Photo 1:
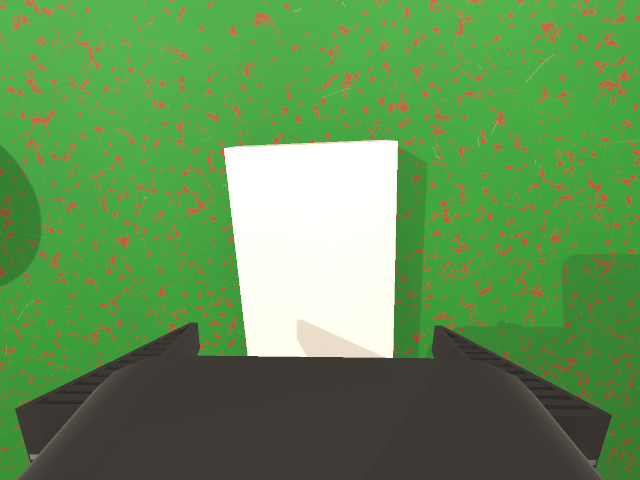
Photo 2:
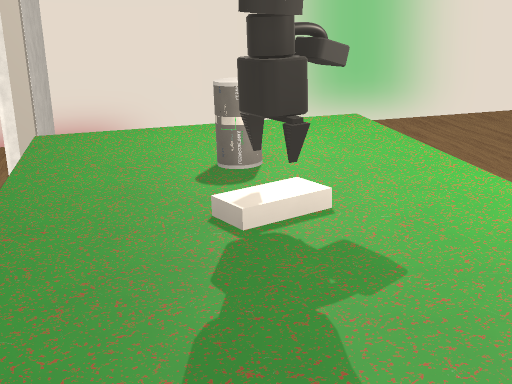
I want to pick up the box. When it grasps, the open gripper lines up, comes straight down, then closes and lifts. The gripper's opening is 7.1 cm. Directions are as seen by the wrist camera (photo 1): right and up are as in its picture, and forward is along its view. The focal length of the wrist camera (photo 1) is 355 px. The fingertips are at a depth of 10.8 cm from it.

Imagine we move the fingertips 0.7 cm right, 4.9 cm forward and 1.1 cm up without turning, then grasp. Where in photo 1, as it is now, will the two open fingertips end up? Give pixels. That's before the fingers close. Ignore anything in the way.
(252, 280) and (413, 282)

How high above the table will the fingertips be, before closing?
1.3 cm

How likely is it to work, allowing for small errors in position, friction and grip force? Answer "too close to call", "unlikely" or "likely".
unlikely

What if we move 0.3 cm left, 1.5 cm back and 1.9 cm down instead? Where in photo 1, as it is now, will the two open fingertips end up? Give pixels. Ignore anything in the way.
(169, 424) and (440, 427)

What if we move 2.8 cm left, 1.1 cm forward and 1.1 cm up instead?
(127, 293) and (339, 295)

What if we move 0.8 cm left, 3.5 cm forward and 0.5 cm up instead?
(209, 300) and (385, 302)
